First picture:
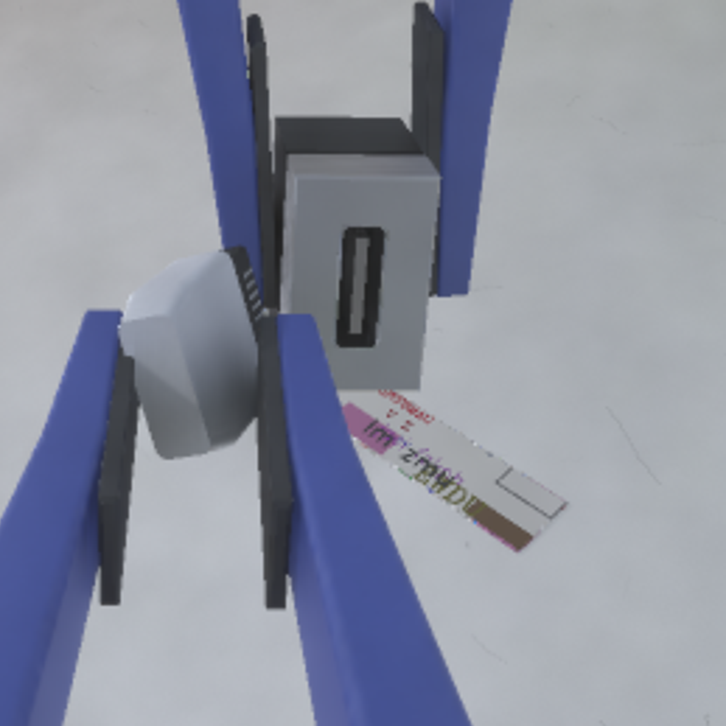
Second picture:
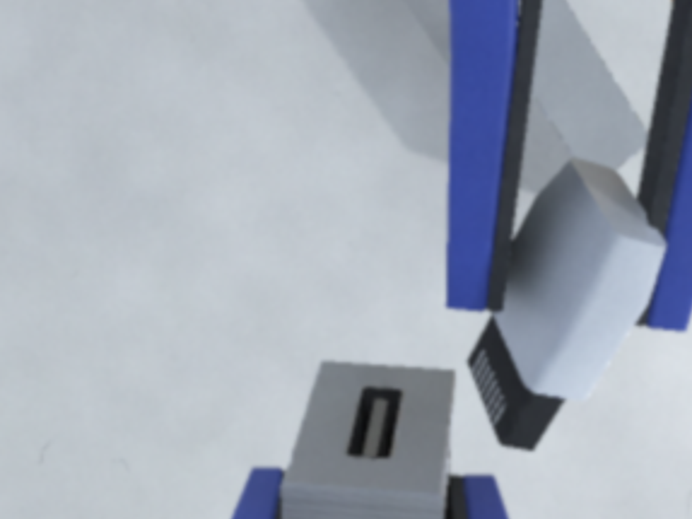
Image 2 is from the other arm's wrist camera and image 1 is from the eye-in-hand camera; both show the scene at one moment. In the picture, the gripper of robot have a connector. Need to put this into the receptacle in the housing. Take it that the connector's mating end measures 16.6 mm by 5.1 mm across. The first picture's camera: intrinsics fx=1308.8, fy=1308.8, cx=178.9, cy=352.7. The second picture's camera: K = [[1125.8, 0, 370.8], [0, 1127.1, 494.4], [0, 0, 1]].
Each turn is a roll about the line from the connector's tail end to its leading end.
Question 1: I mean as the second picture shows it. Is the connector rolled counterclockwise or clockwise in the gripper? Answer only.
Counterclockwise
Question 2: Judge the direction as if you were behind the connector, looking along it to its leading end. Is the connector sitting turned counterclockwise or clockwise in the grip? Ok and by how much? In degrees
Counterclockwise, 19°
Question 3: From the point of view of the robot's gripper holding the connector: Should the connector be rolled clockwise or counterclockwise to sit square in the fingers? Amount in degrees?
Clockwise, 19°
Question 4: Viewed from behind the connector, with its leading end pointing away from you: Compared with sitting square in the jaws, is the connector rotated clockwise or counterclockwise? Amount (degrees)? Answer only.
Counterclockwise, 19°
